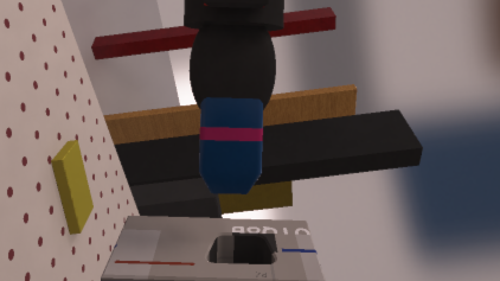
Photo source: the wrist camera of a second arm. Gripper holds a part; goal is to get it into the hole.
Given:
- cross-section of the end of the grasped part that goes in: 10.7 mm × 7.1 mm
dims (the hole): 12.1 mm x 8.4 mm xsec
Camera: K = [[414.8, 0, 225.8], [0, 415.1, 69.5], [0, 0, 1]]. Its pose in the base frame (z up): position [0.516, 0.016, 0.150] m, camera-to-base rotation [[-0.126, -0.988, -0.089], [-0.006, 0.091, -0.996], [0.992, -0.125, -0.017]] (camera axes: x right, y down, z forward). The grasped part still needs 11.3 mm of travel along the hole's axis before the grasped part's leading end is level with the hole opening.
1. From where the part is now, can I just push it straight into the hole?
Not yet. Tilt the part's rear end 13° toward the camera, pivoting on its tip. Shift the part 2.4 mm right. Then slide it straight in.

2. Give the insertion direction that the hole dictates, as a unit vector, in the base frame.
[-0.98, -0.11, -0.15]

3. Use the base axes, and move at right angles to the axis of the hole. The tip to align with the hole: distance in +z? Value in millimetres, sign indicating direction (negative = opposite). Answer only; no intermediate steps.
2.4

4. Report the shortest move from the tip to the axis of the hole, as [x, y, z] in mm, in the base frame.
[-0.4, -0.2, 2.4]

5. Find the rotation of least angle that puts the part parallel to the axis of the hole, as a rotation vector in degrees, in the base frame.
[-2, 0, 13]

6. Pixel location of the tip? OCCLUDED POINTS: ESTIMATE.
(228, 190)

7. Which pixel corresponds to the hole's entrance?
(240, 247)

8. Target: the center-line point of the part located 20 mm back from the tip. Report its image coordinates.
(232, 77)

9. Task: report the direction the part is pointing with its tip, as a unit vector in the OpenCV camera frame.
[-0.03, 1.00, -0.03]

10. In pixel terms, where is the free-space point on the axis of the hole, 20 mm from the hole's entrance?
(244, 144)

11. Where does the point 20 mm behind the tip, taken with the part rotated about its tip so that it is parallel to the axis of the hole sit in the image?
(232, 80)

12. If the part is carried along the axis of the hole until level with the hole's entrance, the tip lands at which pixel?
(227, 247)
